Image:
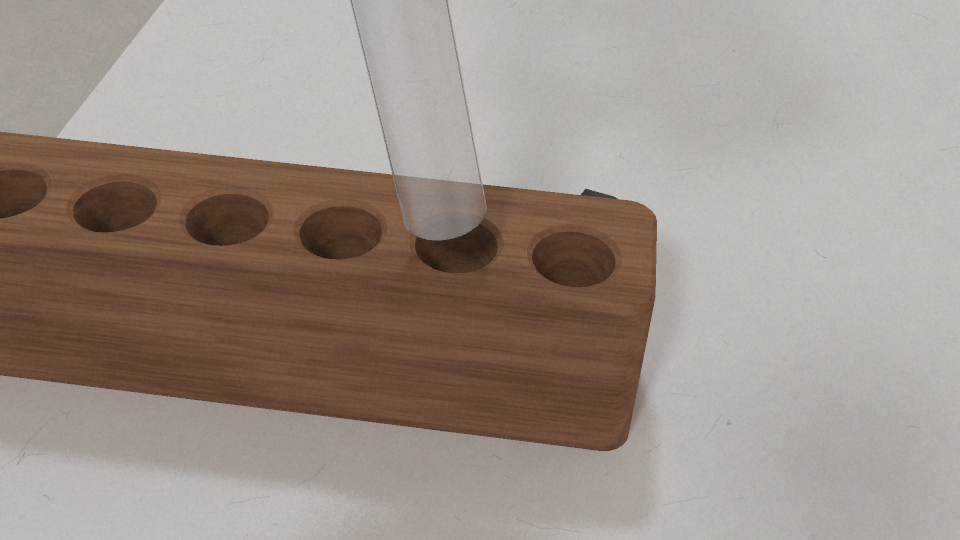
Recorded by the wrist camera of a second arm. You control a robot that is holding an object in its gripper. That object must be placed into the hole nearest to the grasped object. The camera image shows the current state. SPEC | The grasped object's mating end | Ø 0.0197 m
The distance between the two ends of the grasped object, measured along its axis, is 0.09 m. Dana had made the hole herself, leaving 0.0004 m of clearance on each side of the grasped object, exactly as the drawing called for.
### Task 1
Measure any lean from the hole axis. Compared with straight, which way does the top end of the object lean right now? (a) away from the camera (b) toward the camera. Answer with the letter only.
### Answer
a

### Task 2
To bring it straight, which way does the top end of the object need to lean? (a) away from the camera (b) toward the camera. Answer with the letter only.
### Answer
b

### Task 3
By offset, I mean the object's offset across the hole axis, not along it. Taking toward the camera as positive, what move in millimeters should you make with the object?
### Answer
-5 mm

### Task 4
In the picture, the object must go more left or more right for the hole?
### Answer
More right

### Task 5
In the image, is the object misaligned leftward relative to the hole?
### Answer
Yes

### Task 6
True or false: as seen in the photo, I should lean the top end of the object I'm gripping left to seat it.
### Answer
False

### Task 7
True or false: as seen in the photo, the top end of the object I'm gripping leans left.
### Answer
True

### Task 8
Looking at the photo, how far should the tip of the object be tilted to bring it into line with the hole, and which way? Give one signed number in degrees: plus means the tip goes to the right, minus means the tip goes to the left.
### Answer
-11°
